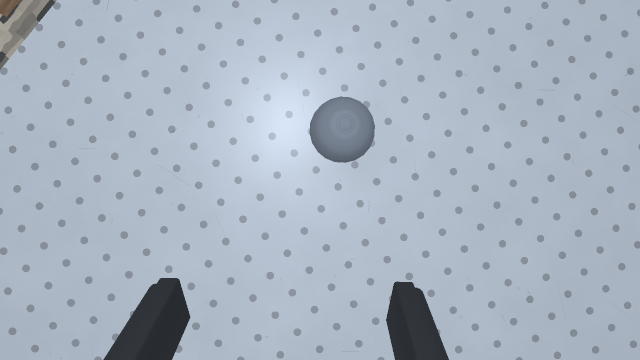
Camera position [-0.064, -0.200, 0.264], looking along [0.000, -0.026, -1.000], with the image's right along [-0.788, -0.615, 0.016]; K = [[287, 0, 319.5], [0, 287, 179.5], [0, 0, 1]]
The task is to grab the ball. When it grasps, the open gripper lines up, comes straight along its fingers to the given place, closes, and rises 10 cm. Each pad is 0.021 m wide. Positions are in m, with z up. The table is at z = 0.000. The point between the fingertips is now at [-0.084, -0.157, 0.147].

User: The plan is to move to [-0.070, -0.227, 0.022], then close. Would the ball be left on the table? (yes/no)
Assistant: yes

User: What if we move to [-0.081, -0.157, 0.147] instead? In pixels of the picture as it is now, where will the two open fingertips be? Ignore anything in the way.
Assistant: [179, 294] and [383, 297]
